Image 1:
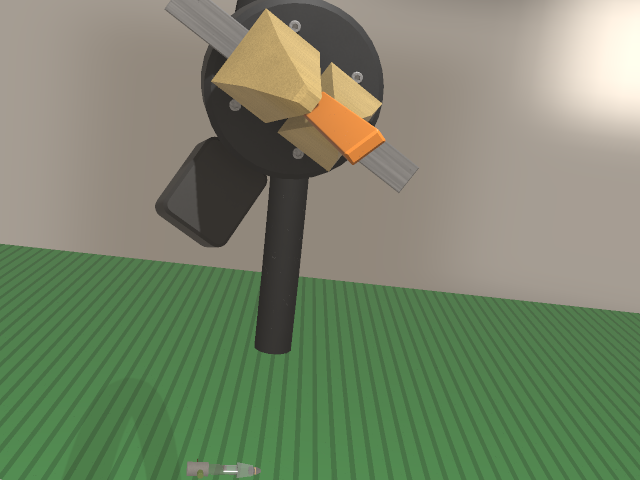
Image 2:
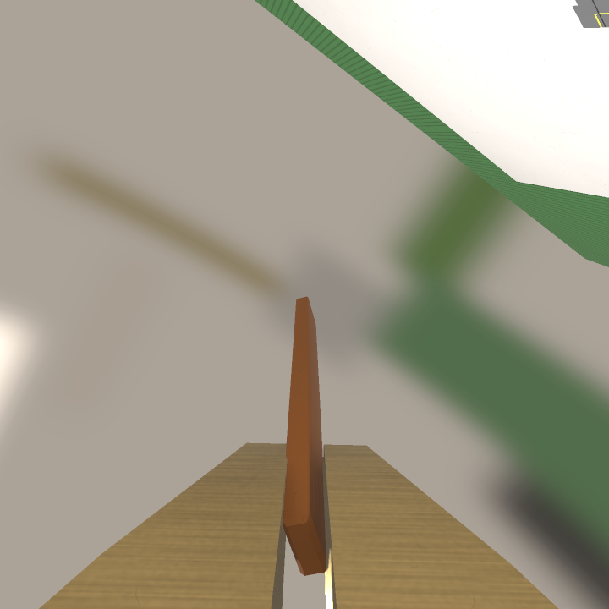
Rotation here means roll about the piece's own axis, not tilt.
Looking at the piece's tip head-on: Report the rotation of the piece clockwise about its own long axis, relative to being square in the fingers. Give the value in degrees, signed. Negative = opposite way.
16

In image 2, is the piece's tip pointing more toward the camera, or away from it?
away
